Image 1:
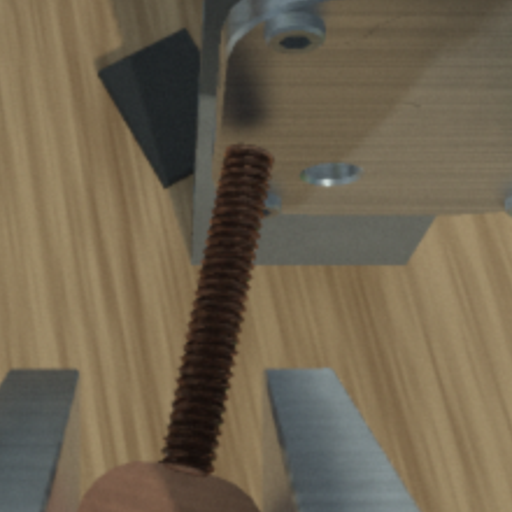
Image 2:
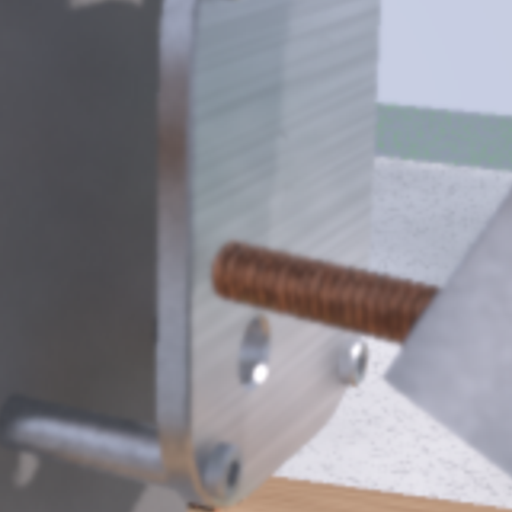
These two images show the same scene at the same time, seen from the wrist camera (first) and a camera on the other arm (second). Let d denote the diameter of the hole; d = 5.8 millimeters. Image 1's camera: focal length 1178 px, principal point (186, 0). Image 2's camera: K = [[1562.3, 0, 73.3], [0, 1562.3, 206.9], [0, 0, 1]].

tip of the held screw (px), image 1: (250, 153)
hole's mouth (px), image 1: (332, 174)
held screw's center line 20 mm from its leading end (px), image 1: (208, 360)
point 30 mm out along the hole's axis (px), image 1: (352, 481)
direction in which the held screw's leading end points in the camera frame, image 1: [0.21, -0.85, 0.48]
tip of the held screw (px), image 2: (227, 269)
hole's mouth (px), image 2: (254, 352)
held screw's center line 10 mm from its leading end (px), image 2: (333, 295)
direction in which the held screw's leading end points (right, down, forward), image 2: [-0.73, -0.17, 0.67]
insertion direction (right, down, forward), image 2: [-0.86, -0.13, 0.50]
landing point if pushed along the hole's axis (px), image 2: (209, 266)
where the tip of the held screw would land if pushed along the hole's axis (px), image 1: (249, 137)
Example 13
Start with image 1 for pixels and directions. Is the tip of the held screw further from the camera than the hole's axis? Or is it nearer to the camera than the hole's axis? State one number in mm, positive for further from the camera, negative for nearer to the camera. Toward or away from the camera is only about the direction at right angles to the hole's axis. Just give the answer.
-11.3
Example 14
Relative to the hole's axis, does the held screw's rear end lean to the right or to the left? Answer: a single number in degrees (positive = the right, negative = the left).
-12
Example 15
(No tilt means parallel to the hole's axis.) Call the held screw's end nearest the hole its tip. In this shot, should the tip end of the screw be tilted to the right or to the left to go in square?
It should be tilted to the left.
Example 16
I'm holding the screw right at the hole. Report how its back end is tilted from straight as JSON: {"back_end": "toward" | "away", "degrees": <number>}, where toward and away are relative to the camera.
{"back_end": "toward", "degrees": 2}
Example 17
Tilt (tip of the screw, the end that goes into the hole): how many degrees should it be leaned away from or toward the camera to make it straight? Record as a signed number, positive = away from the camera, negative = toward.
-2°
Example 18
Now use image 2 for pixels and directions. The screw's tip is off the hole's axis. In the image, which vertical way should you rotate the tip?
Down
